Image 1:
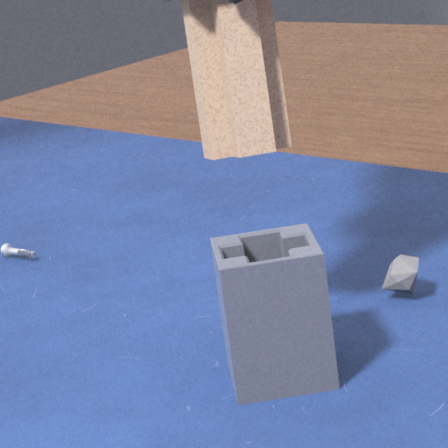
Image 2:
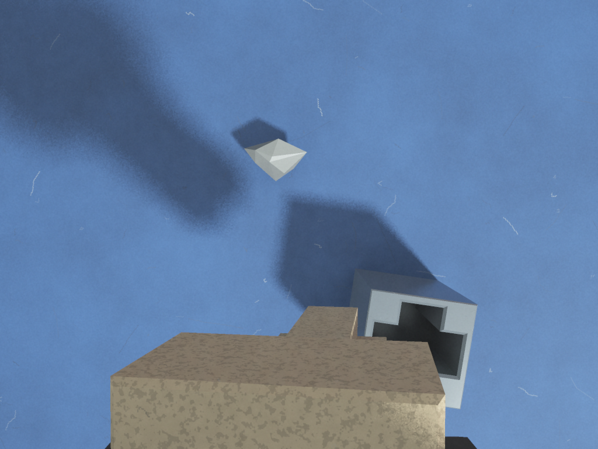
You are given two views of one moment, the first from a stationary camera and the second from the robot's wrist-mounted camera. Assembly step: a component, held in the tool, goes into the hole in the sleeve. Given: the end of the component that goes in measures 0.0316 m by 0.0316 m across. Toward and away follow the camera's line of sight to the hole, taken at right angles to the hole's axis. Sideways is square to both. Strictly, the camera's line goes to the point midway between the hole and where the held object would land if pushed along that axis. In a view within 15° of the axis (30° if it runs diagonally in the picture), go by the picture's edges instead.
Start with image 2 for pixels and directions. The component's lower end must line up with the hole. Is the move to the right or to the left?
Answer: right
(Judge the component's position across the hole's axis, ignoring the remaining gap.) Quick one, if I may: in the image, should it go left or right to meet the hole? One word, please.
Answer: right
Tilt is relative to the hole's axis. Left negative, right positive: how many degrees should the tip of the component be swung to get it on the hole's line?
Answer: -7°
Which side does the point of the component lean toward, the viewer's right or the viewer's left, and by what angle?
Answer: The viewer's right, 7°
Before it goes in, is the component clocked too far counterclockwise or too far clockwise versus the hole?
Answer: counterclockwise
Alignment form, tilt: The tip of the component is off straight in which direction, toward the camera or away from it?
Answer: The tip is off straight by 5° away from the camera.
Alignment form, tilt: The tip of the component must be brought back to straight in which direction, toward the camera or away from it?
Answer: The tip must be brought back 5° toward the camera.
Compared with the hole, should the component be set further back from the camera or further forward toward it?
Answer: Further back
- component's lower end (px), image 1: (247, 152)
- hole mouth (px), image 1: (264, 245)
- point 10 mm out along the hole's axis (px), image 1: (261, 219)
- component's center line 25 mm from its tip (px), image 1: (238, 87)
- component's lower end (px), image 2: (332, 359)
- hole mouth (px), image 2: (416, 349)
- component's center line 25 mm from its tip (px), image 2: (323, 388)
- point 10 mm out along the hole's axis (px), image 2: (422, 358)
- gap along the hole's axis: 27.8 mm
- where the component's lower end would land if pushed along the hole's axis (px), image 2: (327, 334)
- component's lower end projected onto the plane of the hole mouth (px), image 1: (256, 220)
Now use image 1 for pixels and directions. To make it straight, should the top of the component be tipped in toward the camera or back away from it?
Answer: It should be tipped 9 degrees in toward the camera.
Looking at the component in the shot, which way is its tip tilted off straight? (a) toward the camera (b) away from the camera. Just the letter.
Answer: a
